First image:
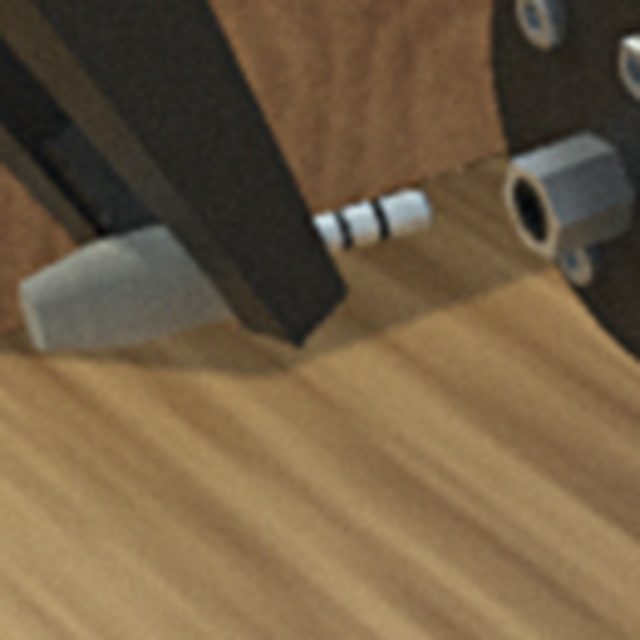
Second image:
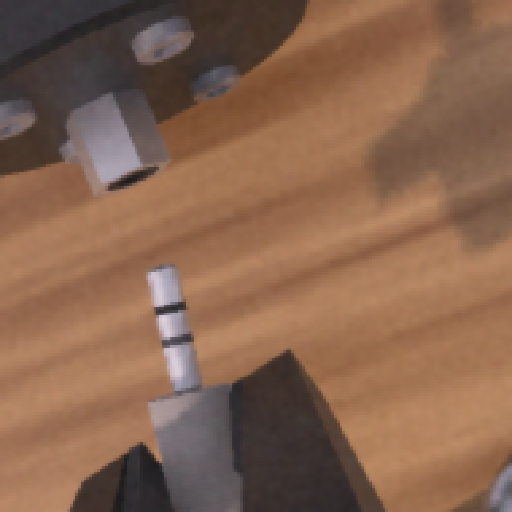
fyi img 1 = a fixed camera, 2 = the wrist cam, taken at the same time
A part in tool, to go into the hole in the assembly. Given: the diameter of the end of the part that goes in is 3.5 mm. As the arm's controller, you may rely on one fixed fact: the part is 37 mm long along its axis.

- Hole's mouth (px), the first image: (531, 210)
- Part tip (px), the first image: (426, 207)
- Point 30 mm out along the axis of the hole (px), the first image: (243, 318)
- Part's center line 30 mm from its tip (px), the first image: (104, 296)
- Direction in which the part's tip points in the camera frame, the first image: [0.86, -0.31, 0.40]
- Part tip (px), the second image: (160, 266)
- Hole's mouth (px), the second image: (132, 178)
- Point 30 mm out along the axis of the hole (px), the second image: (235, 427)
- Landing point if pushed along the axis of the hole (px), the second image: (123, 175)
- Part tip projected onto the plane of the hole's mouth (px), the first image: (525, 171)
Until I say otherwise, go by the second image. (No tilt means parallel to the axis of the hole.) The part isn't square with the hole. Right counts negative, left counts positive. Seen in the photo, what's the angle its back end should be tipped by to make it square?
-10.0°
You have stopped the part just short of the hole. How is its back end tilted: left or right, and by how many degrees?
Left, 10.0°
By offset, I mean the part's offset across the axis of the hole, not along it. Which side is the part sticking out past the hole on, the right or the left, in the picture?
left
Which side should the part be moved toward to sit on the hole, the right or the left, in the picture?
right
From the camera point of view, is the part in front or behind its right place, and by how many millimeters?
In front, 4 mm
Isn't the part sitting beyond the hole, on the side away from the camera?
No
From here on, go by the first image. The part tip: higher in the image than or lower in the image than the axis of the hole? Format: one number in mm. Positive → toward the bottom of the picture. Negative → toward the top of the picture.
-4
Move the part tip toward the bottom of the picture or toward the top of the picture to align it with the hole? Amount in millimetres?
Down, 4 mm
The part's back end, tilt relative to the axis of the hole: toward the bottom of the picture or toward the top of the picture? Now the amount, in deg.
Up, 4.7 degrees
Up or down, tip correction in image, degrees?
Up 4.7°
